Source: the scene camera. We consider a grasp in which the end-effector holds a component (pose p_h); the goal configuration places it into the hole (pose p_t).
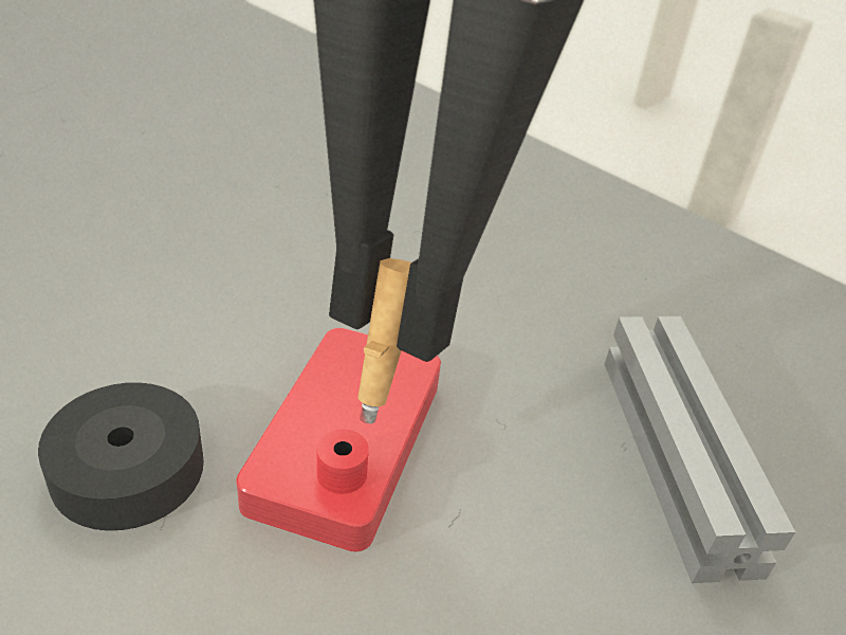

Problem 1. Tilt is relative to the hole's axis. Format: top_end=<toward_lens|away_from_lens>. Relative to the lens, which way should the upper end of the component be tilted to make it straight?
top_end=toward_lens

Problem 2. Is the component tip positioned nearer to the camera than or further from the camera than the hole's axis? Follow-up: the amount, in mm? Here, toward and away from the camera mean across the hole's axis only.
5.4 mm further

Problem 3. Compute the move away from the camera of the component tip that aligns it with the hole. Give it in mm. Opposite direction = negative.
-5.4

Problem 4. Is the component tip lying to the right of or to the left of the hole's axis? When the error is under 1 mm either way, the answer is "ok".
right

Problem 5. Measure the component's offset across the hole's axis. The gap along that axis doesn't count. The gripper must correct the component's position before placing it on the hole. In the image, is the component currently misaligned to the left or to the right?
To the right

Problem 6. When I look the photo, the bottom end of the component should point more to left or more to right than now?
right
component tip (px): (367, 420)
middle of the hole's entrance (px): (342, 448)
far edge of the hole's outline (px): (343, 441)
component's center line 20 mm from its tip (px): (384, 346)
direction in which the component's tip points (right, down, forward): [-0.22, 0.92, 0.32]
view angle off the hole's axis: 41 degrees
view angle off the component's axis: 64 degrees
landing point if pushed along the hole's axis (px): (366, 432)
